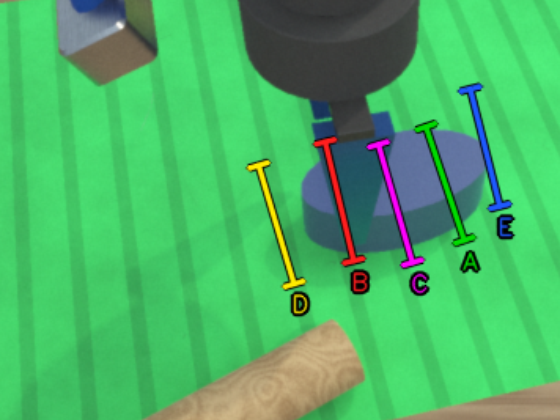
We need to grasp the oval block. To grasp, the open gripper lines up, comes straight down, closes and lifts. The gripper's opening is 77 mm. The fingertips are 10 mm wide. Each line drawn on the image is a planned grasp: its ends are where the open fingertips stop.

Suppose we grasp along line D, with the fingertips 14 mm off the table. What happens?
The fingers miss it, and close on air.
